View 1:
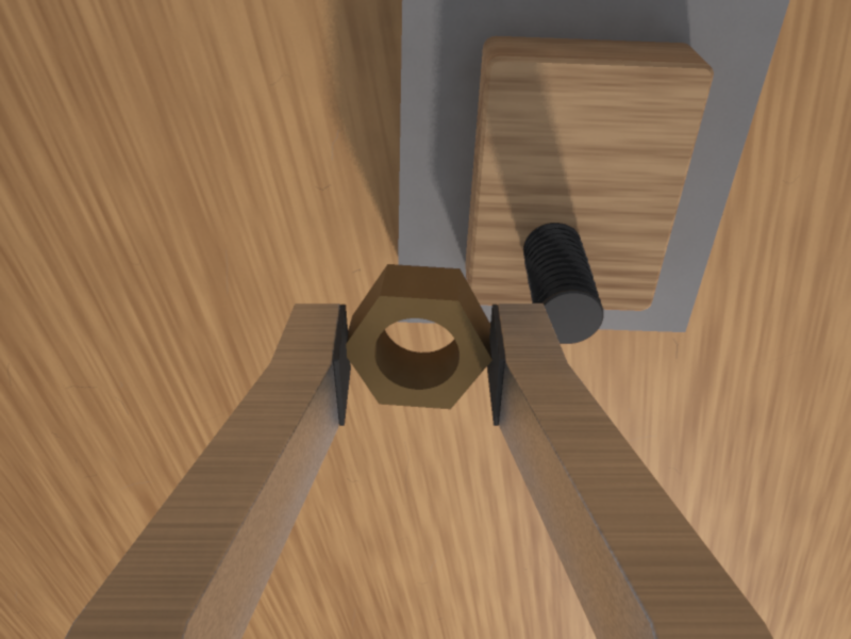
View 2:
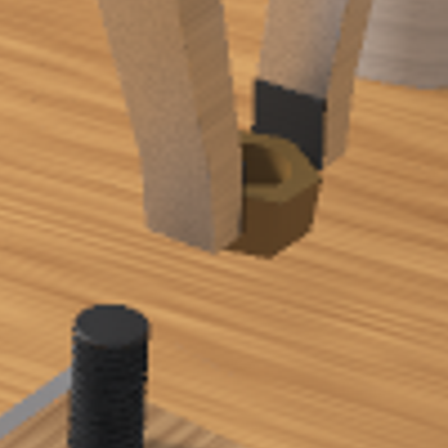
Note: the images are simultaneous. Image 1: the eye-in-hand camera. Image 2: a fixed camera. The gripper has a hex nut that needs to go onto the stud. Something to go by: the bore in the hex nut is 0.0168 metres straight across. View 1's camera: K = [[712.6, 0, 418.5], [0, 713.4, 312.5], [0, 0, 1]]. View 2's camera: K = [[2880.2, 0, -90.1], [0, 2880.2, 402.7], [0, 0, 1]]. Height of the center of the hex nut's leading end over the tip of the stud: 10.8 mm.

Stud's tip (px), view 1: (570, 319)
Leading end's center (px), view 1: (421, 319)
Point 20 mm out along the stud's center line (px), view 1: (585, 376)
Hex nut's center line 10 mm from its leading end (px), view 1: (418, 345)
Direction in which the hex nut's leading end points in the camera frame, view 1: [0.07, -0.51, 0.86]
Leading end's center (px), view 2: (239, 220)
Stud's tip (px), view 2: (111, 323)
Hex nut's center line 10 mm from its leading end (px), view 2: (247, 179)
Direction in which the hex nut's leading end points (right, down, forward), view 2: [-0.10, 0.80, 0.59]
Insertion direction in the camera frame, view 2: [0.00, 0.81, 0.58]
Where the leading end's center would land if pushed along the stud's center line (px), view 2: (235, 264)
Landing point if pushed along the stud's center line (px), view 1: (422, 290)

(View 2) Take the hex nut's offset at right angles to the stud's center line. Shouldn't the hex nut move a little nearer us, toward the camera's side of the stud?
Yes

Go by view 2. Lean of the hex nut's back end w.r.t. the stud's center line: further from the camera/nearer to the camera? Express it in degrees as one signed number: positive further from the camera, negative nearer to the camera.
-0.3

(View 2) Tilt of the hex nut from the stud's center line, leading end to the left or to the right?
Left

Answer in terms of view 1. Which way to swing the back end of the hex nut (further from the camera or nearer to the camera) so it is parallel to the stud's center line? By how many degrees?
Further, 5.7°

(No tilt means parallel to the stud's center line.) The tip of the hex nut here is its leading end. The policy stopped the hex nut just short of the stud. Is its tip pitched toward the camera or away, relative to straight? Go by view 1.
Its tip is pitched away from the camera.
